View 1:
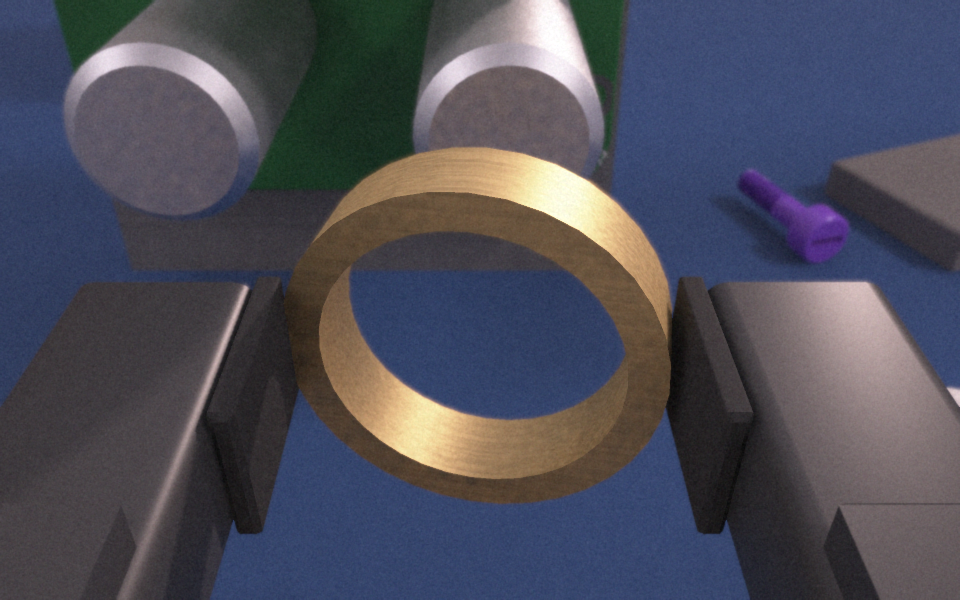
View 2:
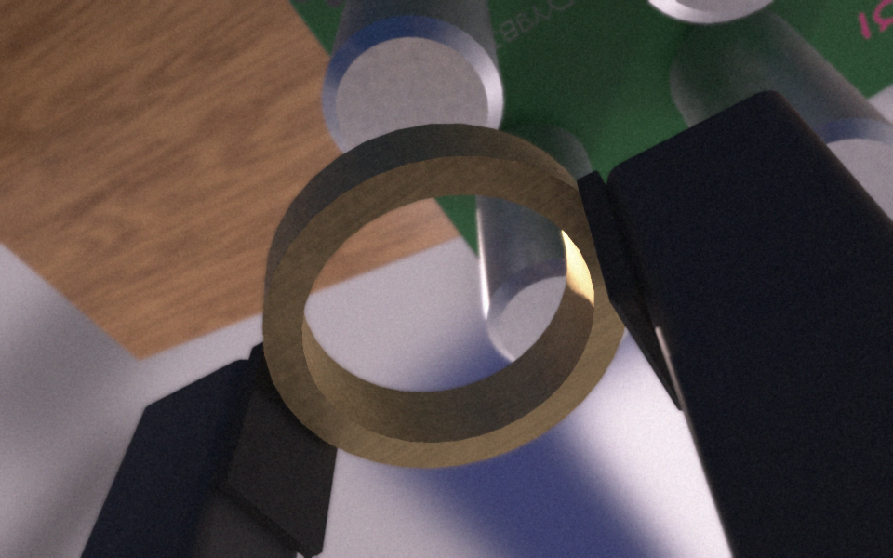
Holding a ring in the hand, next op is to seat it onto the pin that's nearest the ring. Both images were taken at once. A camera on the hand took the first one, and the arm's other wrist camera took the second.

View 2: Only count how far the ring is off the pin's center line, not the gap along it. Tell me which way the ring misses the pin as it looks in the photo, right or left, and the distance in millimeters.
Right, 3.1 millimeters

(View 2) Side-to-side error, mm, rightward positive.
3.1 mm

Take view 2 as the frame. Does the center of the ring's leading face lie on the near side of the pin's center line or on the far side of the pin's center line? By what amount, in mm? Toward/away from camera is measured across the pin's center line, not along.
Near side, 0.6 mm

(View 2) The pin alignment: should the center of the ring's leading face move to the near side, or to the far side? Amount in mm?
Far side, 0.6 mm

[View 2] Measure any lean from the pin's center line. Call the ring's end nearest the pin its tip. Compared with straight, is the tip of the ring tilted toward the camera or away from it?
The tip is tilted 7° away from the camera.

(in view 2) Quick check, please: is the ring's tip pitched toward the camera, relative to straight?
No

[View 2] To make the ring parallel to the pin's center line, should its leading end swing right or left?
Right

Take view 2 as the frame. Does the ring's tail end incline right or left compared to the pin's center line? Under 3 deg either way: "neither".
Right
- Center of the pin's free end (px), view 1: [508, 144]
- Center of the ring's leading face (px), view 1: [487, 312]
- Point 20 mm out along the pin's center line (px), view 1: [514, 226]
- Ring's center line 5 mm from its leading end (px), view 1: [475, 348]
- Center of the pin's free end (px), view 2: [412, 112]
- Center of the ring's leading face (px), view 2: [437, 284]
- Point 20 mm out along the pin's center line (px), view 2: [408, 192]
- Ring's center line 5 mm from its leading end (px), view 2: [447, 314]
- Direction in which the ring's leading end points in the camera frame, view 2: [-0.17, -0.50, 0.85]
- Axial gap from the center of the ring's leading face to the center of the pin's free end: 37.0 mm
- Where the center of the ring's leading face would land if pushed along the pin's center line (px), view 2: [436, 109]
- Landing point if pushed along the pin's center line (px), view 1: [485, 134]

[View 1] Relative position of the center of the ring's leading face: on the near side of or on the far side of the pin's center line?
Near side

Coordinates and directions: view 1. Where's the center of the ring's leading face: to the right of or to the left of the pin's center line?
Left

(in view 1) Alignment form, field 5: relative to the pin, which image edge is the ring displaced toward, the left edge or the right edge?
Left edge
